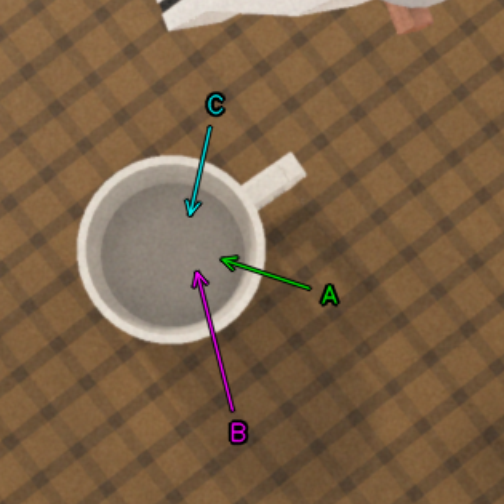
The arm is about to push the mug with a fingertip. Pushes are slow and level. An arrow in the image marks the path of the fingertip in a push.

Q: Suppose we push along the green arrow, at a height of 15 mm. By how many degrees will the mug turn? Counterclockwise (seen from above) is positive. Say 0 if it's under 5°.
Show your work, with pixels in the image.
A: The push goes from (309, 288) to (222, 259).
In the image, it goes mostly left.
The center of mass is at (182, 245).
The push's line passes through the center of mass.
Pushing left, through the center of mass, slides it with almost no turn.
Answer: 0
